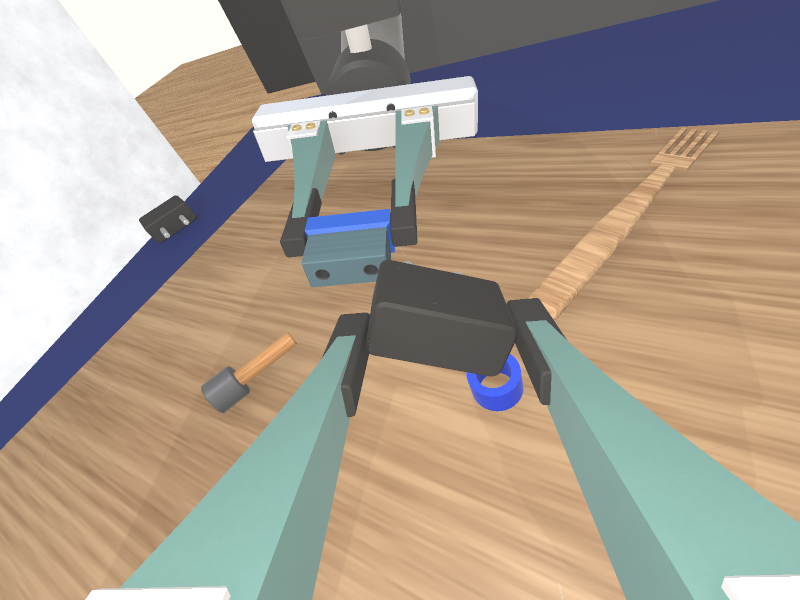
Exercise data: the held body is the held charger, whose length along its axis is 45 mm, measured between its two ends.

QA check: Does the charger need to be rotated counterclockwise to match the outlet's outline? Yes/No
Yes
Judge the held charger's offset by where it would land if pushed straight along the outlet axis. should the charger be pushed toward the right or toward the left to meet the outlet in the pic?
toward the left
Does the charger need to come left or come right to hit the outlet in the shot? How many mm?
Left, 32.5 mm
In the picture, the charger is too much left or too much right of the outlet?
Too much right
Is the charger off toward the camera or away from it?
toward
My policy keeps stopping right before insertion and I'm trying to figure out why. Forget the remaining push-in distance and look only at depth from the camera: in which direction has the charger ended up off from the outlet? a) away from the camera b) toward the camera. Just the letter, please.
b
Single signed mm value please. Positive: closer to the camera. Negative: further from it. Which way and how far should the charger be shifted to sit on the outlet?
-4.5
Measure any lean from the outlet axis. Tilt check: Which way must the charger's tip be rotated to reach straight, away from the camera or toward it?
The tip must be rotated 15° toward the camera.
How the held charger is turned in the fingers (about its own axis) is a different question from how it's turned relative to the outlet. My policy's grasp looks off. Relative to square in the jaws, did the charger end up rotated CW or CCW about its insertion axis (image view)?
CW
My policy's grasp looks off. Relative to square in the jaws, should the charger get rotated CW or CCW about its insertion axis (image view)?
CCW
